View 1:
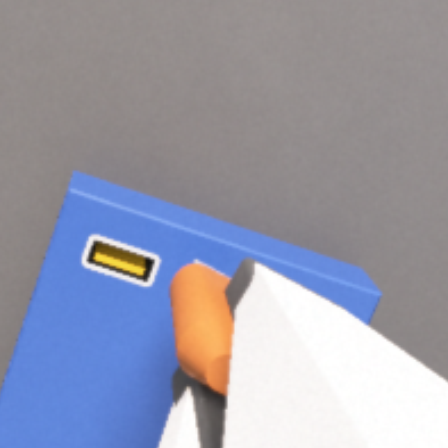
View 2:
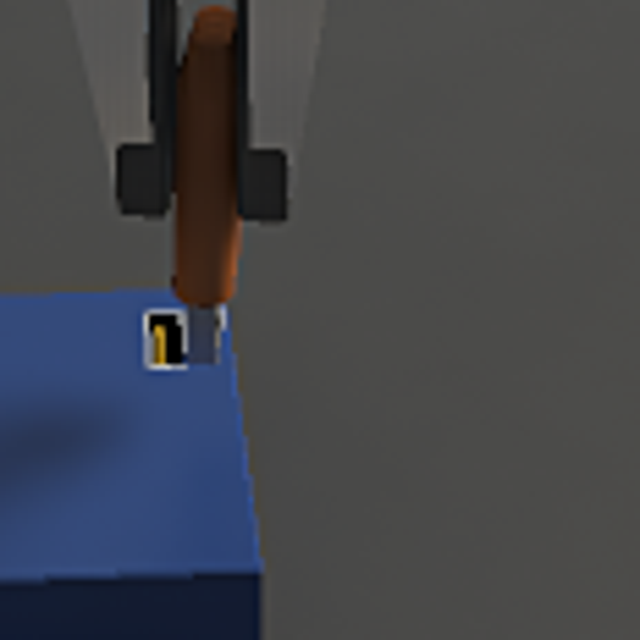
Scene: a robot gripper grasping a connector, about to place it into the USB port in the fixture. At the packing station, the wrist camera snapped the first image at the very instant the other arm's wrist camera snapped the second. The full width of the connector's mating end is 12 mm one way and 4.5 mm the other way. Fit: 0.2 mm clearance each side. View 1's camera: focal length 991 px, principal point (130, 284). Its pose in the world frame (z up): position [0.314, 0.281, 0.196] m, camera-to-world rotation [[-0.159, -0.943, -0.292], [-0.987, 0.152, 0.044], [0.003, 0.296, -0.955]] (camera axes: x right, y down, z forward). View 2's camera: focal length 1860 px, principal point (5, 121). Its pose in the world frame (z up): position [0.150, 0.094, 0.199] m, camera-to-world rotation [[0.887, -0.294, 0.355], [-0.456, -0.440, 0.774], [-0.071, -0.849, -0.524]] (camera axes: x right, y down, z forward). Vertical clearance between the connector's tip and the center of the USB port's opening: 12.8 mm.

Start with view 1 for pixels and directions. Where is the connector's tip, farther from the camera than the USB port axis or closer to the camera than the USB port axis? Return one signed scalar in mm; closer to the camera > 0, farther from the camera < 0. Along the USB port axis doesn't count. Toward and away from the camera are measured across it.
-3.2

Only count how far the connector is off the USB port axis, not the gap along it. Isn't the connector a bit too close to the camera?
No

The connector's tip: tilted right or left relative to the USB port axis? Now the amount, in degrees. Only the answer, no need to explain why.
right, 0.3°

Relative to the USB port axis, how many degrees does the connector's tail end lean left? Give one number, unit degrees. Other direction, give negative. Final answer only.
0.3

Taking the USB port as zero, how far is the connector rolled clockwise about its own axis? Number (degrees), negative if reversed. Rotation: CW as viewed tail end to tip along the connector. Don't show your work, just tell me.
9.6

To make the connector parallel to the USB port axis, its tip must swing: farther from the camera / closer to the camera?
closer

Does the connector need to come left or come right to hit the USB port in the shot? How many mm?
Left, 16.9 mm

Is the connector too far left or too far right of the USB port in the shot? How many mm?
Right, 16.9 mm
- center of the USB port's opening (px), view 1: (120, 260)
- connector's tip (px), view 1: (218, 285)
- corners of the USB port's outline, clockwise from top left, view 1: (93, 238), (156, 259), (147, 282), (85, 262)
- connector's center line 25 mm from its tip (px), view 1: (231, 326)
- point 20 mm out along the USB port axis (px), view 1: (119, 293)
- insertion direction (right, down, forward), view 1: [0.00, -0.30, 0.96]
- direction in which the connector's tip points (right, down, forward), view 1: [0.01, -0.25, 0.97]
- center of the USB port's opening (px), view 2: (166, 339)
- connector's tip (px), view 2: (204, 339)
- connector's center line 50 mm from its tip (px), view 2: (213, 29)
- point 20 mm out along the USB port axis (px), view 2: (163, 233)
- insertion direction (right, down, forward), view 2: [0.07, 0.85, 0.52]
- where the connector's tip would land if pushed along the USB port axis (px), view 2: (205, 408)
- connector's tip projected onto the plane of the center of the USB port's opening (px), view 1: (212, 265)

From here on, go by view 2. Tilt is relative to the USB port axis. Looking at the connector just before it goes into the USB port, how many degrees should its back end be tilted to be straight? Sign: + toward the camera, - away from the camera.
+1.6°

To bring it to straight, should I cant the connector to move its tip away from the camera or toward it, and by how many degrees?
Tip away from the camera, 1.6°

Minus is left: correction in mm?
-5.6 mm

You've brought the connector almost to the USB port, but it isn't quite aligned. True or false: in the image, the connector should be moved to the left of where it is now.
True

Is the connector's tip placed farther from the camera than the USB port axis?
no

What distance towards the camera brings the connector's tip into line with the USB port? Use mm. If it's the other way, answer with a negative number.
-16.3
